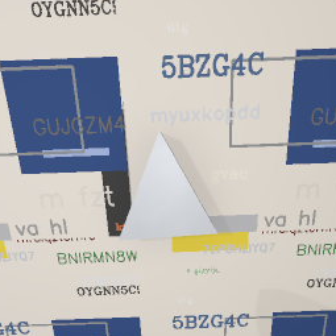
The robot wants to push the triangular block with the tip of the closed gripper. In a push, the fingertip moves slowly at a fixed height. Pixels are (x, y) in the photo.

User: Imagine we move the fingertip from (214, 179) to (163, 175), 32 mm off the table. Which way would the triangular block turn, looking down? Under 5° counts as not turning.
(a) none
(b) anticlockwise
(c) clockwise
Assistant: b
